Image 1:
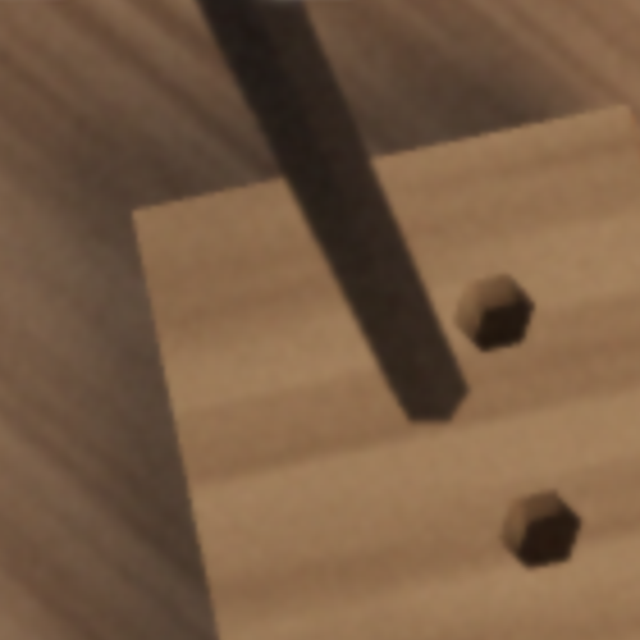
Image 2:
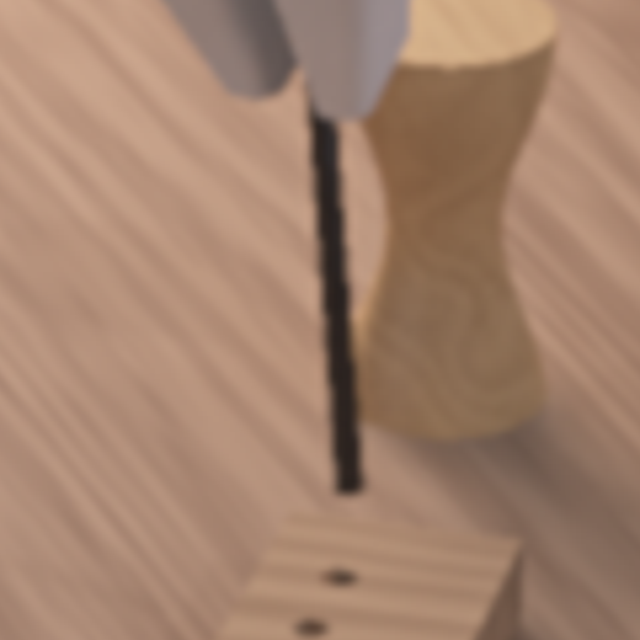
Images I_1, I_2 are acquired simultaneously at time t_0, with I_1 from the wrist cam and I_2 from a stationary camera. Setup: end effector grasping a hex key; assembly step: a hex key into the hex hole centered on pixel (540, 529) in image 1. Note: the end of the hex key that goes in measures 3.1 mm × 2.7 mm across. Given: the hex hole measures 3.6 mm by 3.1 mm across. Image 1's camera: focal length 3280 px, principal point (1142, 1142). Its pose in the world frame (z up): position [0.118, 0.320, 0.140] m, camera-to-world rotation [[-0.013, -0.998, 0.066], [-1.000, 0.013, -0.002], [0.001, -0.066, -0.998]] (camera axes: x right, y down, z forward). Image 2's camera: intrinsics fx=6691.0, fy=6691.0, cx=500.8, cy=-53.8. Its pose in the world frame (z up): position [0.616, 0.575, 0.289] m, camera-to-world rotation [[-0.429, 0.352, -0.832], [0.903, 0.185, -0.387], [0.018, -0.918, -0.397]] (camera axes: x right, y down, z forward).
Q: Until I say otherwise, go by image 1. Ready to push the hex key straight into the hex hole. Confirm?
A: Not yet. Tilt the hex key's top 3 deg to the left and 3 deg toward the bottom of the picture, pivoting on its bottom. Twist it 12 deg anticlockwise, as seen from its top. Move the hex key 2 mm to the right and 3 mm toward the bottom of the picture. Then slide it straight in.
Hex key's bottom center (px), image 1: (430, 391)
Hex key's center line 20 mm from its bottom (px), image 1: (331, 179)
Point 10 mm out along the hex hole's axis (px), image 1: (493, 464)
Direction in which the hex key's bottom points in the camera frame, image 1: [-0.06, 0.12, 0.99]
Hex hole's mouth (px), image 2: (339, 577)
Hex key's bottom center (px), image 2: (349, 490)
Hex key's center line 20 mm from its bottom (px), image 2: (335, 286)
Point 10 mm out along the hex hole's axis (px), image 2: (340, 476)
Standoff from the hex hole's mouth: 10 mm
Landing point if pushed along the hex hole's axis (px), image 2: (348, 597)
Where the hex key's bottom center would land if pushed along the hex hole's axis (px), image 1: (484, 465)
